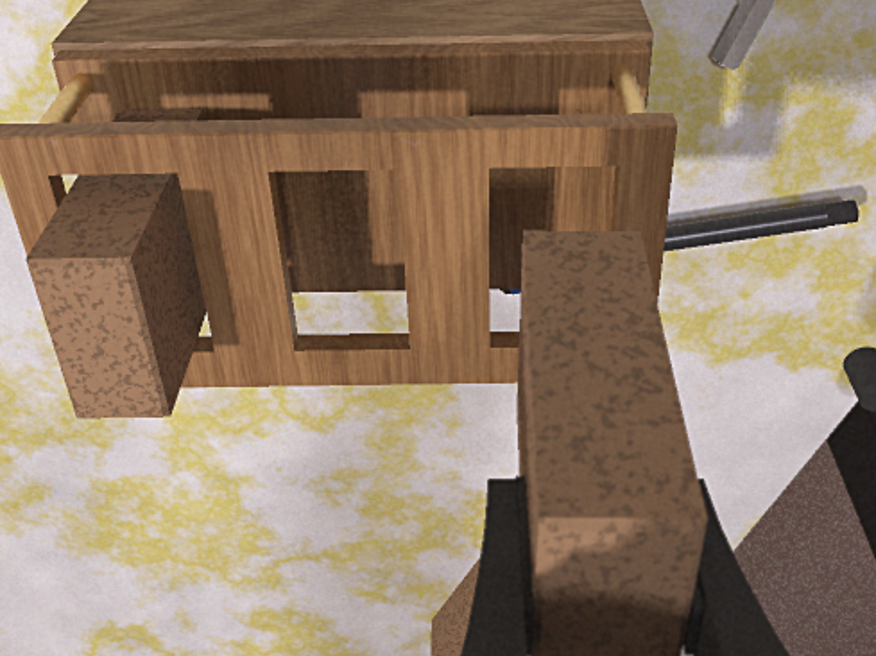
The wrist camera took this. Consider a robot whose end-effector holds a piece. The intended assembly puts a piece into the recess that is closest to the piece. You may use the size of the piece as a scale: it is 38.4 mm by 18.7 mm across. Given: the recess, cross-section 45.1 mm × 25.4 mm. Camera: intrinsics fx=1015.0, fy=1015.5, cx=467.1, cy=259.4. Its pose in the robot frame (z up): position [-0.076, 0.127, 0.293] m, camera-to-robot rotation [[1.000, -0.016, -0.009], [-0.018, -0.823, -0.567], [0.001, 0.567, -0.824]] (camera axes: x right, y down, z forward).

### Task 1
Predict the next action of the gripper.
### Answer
Shift the piece 2.9 mm left and 11.9 mm to the far side. Then guide it straight in.

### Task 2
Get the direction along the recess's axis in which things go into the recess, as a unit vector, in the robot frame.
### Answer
[0.00, 0.00, -1.00]

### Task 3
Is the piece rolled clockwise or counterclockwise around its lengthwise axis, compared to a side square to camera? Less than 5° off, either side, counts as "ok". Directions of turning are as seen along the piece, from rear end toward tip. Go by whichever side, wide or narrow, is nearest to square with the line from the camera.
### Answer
Clockwise

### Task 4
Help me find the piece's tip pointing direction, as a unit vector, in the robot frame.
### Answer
[0.02, 0.00, -1.00]

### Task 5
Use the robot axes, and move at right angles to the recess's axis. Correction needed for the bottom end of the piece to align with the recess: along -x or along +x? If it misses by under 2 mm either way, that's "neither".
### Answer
neither

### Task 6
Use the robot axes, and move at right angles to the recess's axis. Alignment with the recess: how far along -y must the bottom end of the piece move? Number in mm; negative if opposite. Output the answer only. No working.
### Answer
12.2

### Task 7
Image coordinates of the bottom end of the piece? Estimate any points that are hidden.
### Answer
(574, 322)

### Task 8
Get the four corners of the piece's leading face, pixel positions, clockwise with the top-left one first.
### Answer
(528, 232), (633, 233), (614, 402), (522, 401)

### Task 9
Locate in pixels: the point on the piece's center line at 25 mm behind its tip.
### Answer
(586, 424)

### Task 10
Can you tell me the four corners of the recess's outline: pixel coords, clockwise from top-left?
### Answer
(488, 168), (619, 165), (605, 346), (489, 348)

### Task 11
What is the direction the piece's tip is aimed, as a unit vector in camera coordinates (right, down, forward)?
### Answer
[0.02, -0.56, 0.83]

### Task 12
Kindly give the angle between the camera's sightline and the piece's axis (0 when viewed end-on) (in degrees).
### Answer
38

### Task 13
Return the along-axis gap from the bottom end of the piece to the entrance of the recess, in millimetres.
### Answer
35.6

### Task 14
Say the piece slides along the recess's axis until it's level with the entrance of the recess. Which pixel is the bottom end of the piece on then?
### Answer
(558, 212)
